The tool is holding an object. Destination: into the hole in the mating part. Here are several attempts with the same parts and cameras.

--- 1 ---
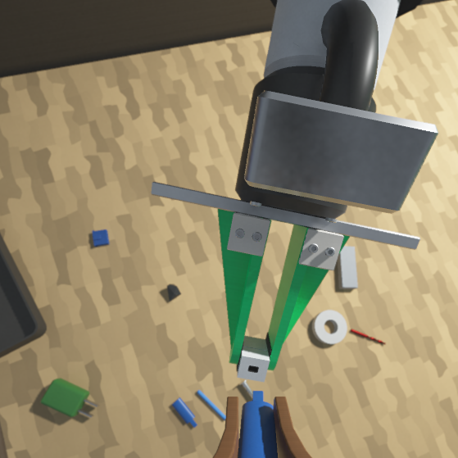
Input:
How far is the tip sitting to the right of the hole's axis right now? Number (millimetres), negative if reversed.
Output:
1.2
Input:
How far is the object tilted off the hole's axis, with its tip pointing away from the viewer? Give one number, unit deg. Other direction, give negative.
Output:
1.1
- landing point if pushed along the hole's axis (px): [254, 363]

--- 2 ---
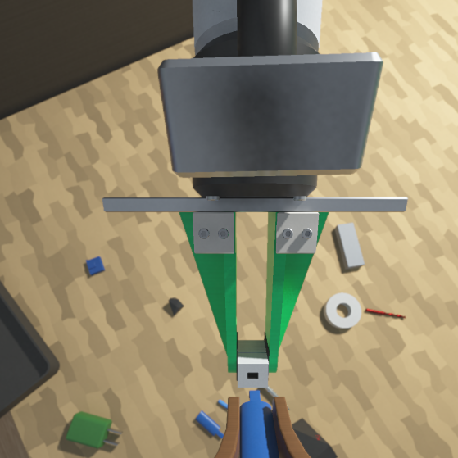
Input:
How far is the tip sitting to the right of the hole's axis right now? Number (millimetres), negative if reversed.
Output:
0.0
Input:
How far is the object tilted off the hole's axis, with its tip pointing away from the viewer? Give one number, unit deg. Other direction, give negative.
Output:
0.0
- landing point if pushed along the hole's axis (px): [252, 375]

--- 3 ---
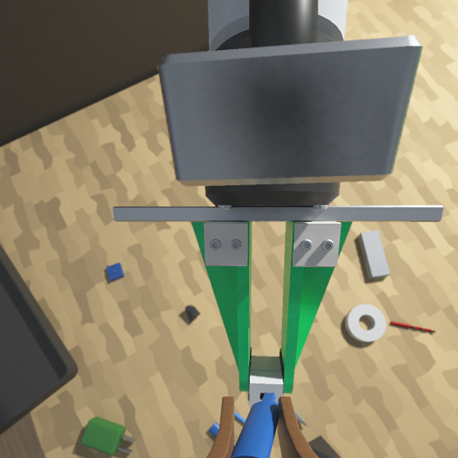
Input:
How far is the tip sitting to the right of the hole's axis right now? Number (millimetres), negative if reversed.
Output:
1.8
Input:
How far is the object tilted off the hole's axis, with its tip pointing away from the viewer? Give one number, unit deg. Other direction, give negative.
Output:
4.2
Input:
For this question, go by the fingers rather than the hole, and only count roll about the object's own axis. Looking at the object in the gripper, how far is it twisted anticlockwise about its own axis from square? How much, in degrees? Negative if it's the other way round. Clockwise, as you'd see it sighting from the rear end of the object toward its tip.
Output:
16.6
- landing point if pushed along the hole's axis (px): [269, 391]

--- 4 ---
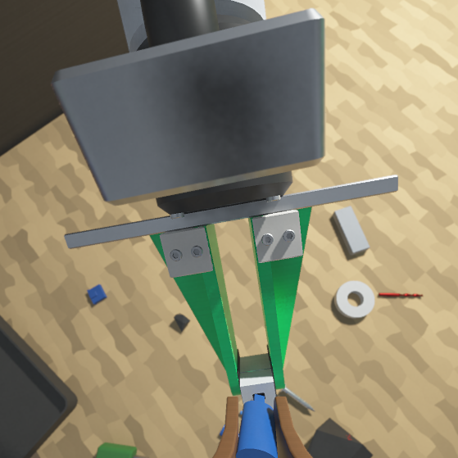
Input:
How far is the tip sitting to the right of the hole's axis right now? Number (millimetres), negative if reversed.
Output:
0.0
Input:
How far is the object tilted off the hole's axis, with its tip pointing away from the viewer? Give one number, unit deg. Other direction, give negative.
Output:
11.1
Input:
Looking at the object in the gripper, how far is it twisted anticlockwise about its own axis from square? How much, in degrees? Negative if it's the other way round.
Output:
-11.9
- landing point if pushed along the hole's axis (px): [258, 396]

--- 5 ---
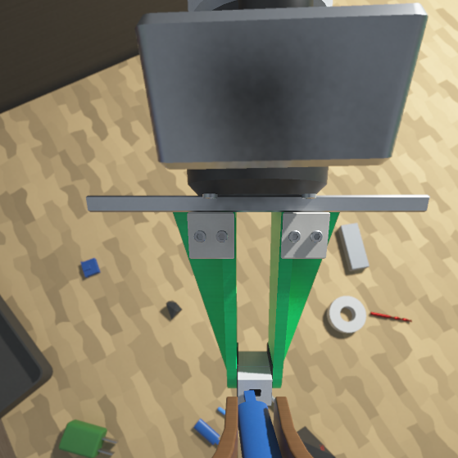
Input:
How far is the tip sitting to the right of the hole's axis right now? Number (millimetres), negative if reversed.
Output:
-2.8
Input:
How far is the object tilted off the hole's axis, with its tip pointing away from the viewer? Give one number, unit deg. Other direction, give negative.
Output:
-0.4
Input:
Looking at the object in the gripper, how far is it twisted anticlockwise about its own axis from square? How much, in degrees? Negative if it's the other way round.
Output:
0.0
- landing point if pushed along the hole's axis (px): [248, 392]

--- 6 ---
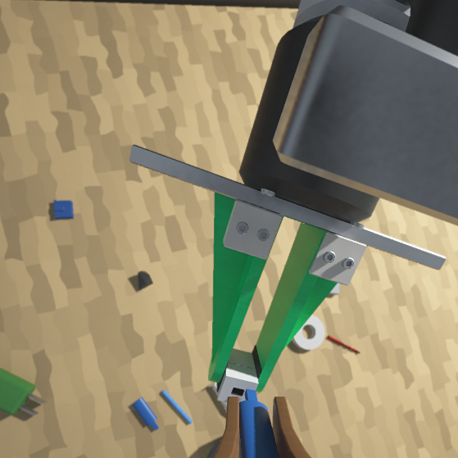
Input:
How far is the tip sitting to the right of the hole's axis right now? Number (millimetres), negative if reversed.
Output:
5.5
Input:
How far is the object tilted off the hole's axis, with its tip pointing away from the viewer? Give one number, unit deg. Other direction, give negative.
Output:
0.0
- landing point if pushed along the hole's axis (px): [249, 390]

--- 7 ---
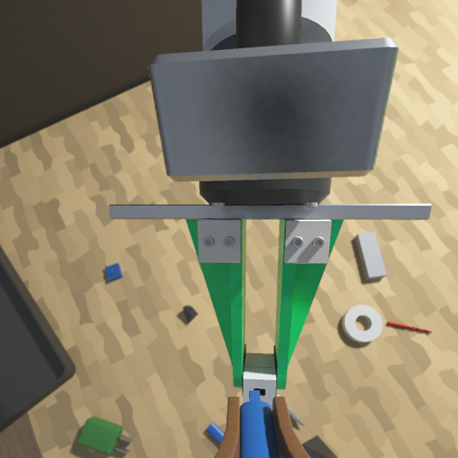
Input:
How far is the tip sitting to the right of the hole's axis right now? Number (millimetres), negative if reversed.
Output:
-2.3
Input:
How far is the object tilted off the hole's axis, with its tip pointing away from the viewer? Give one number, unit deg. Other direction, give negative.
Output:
-1.7
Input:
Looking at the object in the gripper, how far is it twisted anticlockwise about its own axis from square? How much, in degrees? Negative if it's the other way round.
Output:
0.0
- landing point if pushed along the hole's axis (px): [254, 386]

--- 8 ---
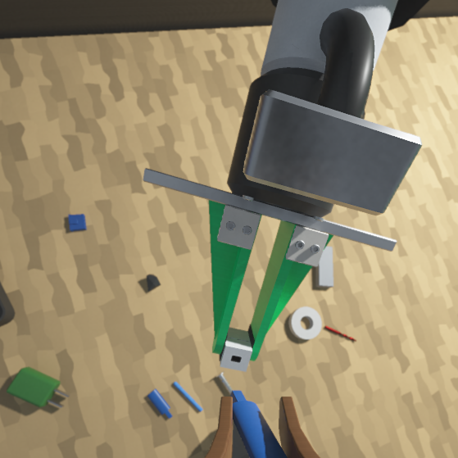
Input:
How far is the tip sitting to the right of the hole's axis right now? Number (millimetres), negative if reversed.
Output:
-1.9
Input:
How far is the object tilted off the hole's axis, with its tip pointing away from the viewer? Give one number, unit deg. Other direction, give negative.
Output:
-2.6
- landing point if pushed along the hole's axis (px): [232, 356]
